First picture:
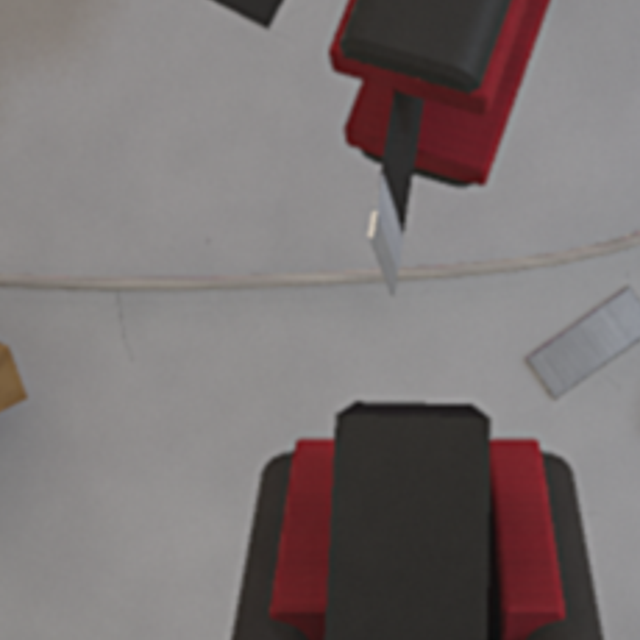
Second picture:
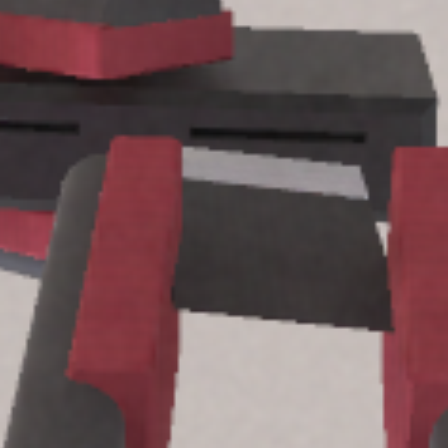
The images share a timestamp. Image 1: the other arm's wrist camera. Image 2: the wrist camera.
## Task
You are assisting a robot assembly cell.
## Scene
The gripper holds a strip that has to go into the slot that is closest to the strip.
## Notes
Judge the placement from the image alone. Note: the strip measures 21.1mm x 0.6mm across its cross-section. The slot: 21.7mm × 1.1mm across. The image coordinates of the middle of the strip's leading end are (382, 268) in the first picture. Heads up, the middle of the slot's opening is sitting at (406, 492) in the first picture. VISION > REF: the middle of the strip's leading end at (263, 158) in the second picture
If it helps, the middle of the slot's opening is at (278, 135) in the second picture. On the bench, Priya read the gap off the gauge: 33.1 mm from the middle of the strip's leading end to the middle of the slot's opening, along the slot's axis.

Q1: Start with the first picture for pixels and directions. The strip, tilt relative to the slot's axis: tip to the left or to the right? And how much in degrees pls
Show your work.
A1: Tip at (382, 268)
20 mm back along its center line: (401, 148)
If it were straight, that would be at (387, 142)
The difference has a component of 14.7 px to the right
At about 6.61 px/mm, that's 14.7 / 6.61 = 2.2 mm
Its rear end leans asin(2.2 / 20) = 6° that way, so its tip points to the left
Answer: Left, 6 degrees

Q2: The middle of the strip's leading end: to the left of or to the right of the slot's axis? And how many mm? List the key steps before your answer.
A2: Tip at (382, 268), slot at (406, 492)
Gap along the axis ≈ 33.1 mm
Pushed straight in, it lands at (373, 489)
Its miss has a component of 32.9 px to the left
Scale that way ≈ 7.05 px/mm
Offset = 32.9 / 7.05 = 4.7 mm
Answer: Left, 4.7 mm

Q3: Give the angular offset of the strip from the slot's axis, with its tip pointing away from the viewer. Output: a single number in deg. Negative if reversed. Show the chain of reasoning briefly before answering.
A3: Tip at (382, 268)
20 mm back along its center line: (401, 148)
If it were straight, that would be at (387, 142)
The difference has a component of 4.2 px away from the viewer
At about 2.64 px/mm, that's 4.2 / 2.64 = 1.6 mm
Its rear end leans asin(1.6 / 20) = 5° that way, so its tip points toward the viewer
Answer: -5

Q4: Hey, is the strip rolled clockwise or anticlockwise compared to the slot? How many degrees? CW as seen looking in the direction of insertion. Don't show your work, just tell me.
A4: Clockwise, 6 degrees

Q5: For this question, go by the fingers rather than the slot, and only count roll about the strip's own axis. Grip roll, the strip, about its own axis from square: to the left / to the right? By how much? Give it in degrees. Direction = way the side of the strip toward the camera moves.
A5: Left, 6 degrees

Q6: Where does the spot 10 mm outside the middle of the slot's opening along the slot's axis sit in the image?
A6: (408, 423)

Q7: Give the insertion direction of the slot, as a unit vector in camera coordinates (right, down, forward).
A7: [-0.03, 0.96, -0.26]

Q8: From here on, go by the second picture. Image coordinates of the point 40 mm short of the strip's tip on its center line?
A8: (288, 302)

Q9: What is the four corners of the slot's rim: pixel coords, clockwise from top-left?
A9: (191, 128), (365, 134), (364, 143), (191, 136)

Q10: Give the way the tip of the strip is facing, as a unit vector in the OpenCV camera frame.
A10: [-0.06, -0.28, 0.96]

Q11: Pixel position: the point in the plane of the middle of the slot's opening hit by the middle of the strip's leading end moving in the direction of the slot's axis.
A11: (270, 99)

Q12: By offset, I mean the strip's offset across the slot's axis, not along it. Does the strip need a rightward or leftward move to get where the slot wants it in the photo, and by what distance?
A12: Rightward, 1.0 mm
